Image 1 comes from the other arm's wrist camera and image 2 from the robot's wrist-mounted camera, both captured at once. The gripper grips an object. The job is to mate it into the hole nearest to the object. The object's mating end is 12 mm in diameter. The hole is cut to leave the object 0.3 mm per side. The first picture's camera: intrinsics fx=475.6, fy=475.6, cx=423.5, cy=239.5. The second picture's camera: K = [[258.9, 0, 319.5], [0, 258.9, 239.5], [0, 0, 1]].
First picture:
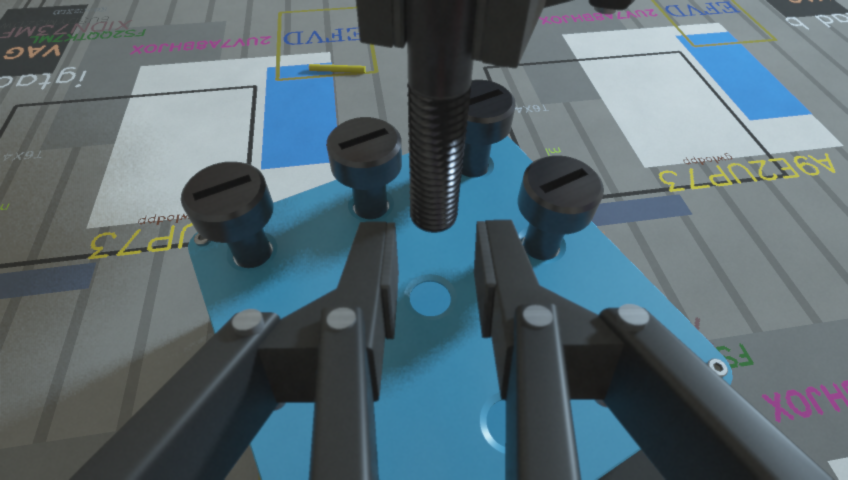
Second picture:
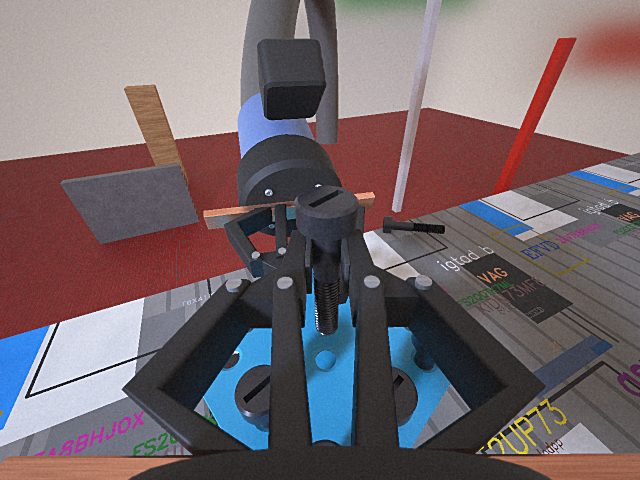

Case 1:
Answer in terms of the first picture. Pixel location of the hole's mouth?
(430, 296)
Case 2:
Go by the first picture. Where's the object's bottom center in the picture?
(433, 215)
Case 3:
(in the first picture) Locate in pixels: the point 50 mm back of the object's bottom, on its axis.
(442, 17)
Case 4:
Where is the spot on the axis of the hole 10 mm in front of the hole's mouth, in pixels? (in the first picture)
(431, 278)
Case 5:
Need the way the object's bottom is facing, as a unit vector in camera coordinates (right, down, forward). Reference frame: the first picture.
[-0.01, 0.60, 0.80]
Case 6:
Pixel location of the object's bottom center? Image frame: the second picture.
(326, 326)
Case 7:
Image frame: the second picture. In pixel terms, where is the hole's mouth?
(325, 358)
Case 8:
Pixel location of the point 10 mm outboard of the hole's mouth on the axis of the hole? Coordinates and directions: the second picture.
(325, 349)
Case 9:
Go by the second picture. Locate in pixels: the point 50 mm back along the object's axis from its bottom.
(326, 253)
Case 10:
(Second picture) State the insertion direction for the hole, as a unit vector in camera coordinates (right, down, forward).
[0.02, 0.80, 0.60]
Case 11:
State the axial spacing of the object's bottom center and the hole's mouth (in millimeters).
36 mm
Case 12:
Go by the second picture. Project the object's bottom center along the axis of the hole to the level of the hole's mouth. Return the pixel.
(326, 361)
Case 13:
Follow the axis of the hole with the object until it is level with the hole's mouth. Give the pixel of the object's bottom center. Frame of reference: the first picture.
(429, 291)
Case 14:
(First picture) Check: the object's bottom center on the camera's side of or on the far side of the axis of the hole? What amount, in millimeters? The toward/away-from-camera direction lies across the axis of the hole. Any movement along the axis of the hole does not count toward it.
far side, 2 mm
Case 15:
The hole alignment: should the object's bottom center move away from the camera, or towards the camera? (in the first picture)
towards
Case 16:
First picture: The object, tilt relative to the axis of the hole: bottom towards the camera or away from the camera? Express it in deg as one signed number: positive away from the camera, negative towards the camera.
0
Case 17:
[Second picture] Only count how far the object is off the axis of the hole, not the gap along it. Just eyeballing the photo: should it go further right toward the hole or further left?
It should go further left.
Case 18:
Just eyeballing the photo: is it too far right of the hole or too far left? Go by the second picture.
It's too far right.
